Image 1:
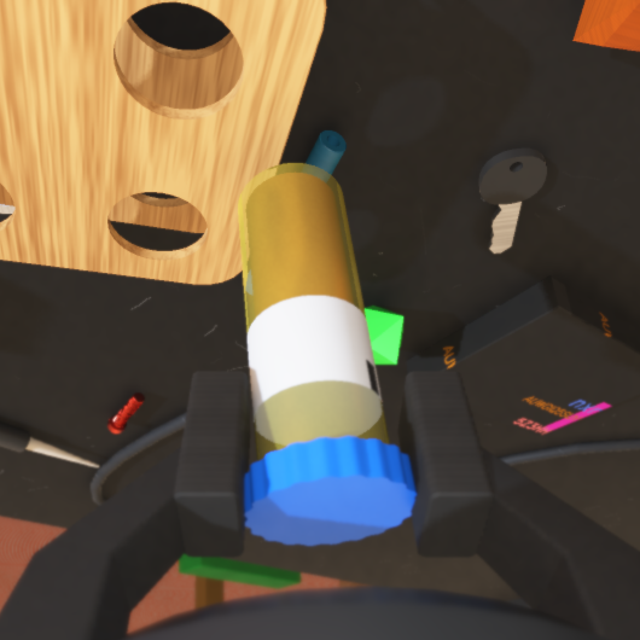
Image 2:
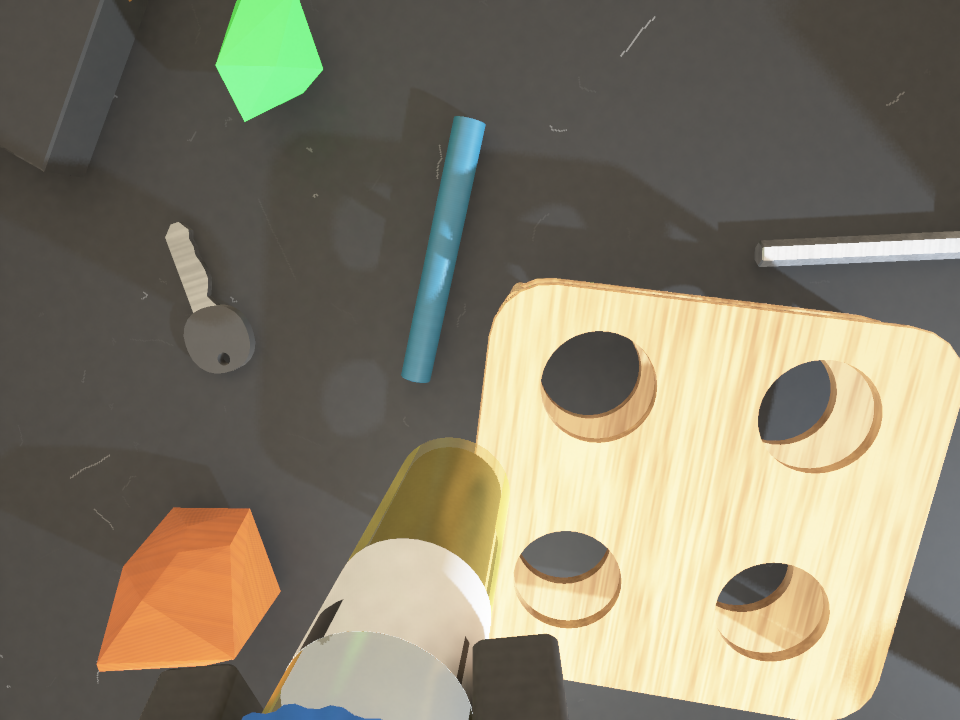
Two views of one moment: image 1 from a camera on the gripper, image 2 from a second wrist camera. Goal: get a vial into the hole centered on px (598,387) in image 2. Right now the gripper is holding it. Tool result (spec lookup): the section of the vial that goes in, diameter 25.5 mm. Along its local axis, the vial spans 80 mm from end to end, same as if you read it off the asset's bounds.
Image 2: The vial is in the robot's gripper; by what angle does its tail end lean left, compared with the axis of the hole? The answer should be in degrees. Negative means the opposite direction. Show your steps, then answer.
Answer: Leading end at (454, 487)
50 mm back along its center line: (395, 656)
If it were straight, that would be at (407, 630)
The difference has a component of 12.6 px left
At about 6.9 px/mm, that's 12.6 / 6.9 = 1.8 mm
Its tail end leans asin(1.8 / 50) = 2° that way, so its leading end points right
So: 2
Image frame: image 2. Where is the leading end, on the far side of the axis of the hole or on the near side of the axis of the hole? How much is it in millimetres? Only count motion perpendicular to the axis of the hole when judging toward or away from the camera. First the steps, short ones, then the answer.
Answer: Image 2: leading end at (454, 487), hole at (598, 387)
Image 1: leading end at (290, 204), hole at (158, 228)
Let g be the gap along the axis, d the offset away from image 2's camera, and s the offset to the right in image 2
s ≈ -31.9 mm
In image 2 it looks 7.5 mm out along the axis: 0.26 g + 0.86 d + 0.44 s = 7.5
In image 1 it looks -8.8 mm out along the axis: 0.75 g - 0.66 d + 0.03 s = -8.8
Solving: g = 9.1 mm, d = 22.3 mm
So: Far side, 22.3 mm
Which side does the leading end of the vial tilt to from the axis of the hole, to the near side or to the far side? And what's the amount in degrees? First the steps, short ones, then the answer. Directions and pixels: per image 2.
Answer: Leading end at (454, 487)
50 mm back along its center line: (395, 656)
If it were straight, that would be at (407, 630)
The difference has a component of 28.6 px to the far side
At about 6.21 px/mm, that's 28.6 / 6.21 = 4.6 mm
Its tail end leans asin(4.6 / 50) = 5° that way, so its leading end points to the near side
So: Near side, 5°
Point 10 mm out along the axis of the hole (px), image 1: (156, 258)
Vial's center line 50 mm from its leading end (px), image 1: (313, 376)
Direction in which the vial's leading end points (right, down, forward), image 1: [-0.09, -0.87, 0.49]
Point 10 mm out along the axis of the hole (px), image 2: (603, 399)
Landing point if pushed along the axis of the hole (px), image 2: (459, 472)
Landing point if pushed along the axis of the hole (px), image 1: (289, 176)
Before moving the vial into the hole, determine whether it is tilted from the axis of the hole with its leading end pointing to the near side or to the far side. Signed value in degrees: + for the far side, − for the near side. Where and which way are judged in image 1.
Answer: 5
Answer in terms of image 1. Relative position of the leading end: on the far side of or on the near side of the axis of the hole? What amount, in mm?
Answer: Near side, 20.0 mm
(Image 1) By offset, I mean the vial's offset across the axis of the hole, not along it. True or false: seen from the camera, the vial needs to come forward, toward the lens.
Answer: False
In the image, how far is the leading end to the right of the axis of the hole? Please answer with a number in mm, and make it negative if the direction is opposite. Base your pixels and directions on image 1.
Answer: 33.3
